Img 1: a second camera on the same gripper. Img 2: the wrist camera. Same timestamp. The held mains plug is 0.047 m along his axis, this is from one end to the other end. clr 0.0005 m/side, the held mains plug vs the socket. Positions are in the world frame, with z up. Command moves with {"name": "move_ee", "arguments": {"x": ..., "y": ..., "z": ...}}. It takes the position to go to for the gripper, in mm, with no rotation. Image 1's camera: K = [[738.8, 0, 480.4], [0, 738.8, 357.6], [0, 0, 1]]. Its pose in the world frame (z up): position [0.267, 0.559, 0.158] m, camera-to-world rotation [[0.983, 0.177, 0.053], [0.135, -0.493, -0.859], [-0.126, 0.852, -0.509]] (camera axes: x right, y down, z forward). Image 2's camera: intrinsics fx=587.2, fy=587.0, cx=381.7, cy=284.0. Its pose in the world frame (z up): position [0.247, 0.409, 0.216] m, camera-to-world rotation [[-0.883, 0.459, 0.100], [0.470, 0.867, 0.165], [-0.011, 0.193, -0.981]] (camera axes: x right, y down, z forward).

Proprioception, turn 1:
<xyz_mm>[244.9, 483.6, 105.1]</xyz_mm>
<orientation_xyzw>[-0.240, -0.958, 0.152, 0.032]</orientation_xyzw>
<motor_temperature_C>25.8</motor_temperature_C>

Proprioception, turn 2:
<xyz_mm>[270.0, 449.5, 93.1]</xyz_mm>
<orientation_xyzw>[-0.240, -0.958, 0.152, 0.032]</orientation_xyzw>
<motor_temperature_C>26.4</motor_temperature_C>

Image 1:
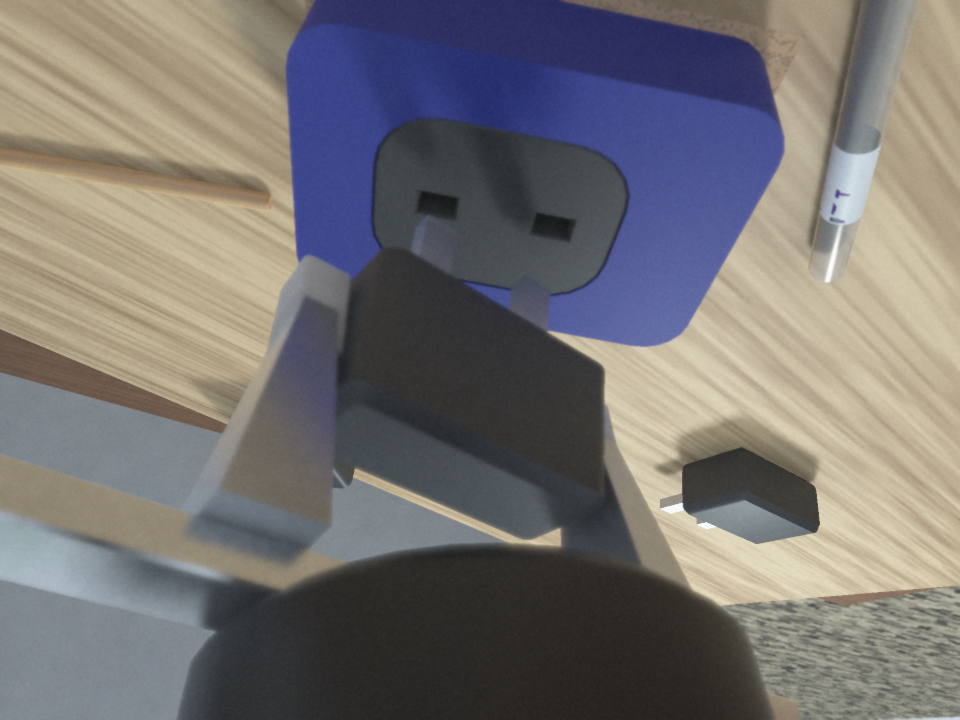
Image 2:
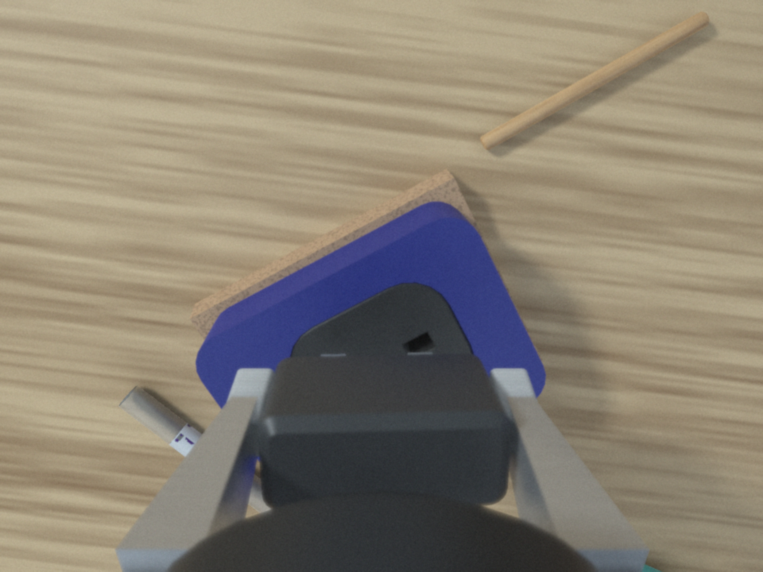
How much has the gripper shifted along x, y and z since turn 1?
[25.1, -34.1, -12.0]
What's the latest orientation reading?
[-0.240, -0.958, 0.152, 0.032]
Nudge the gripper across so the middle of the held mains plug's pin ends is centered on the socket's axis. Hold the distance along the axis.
{"name": "move_ee", "arguments": {"x": 270.3, "y": 454.3, "z": 92.4}}
